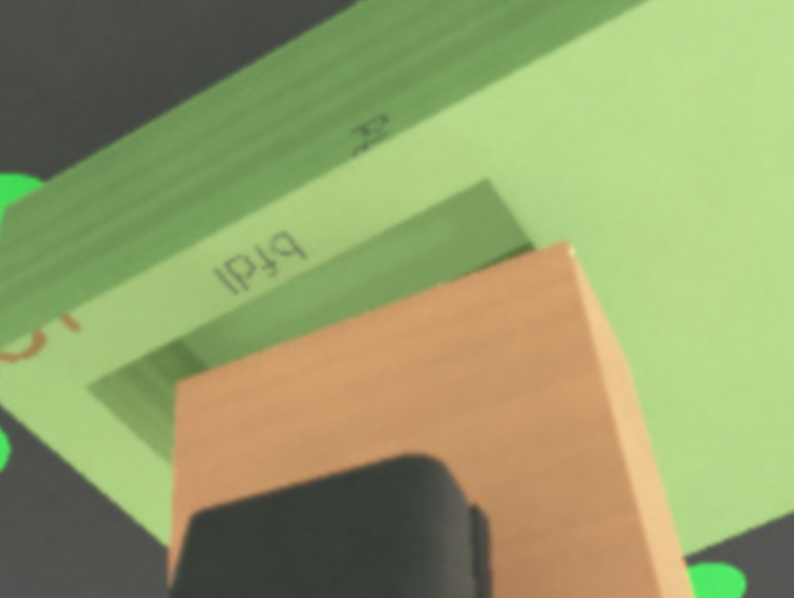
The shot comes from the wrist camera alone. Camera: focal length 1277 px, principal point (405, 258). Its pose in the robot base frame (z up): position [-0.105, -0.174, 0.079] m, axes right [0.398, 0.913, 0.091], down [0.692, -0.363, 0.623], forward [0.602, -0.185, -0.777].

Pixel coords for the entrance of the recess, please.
(344, 365)
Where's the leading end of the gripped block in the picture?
(403, 363)
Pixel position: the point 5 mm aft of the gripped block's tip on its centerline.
(411, 426)
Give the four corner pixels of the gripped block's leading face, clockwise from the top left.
(189, 378), (558, 242), (612, 349), (271, 467)
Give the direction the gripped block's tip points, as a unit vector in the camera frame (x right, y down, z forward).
[-0.10, -0.70, 0.70]
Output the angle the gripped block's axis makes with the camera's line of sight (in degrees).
49.9
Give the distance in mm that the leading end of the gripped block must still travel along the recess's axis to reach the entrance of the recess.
2.5 mm
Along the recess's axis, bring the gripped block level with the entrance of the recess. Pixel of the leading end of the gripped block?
(400, 336)
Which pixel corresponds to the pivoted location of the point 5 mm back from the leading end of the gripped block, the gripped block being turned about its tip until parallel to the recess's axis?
(411, 420)
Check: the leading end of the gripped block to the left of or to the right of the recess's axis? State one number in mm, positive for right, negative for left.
3.8
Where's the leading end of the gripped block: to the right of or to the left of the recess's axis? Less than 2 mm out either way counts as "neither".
Right
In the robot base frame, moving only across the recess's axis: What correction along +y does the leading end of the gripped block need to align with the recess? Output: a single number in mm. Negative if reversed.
-4.2
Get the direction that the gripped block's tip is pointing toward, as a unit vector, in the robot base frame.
[-0.10, 0.04, -0.99]
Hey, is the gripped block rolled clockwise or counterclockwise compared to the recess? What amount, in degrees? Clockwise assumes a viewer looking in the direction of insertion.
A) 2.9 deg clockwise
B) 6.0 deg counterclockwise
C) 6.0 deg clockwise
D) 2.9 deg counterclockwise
C
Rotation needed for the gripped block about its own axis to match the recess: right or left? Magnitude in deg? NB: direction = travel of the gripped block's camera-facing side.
6.0 deg left
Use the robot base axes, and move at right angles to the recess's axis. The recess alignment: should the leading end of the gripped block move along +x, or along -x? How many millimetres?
0.6 mm +x
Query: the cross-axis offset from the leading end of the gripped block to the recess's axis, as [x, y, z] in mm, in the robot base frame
[0.6, -4.2, 0.0]
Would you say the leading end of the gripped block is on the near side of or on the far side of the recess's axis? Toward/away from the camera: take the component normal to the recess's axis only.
Near side
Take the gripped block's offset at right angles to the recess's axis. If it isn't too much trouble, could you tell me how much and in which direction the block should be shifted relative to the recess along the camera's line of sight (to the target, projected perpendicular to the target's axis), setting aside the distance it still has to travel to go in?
2.0 mm away from the camera
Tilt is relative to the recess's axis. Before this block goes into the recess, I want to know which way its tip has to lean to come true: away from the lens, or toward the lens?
Away from the lens
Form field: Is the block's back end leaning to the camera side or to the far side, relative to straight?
The back end leans 6.2° to the far side.
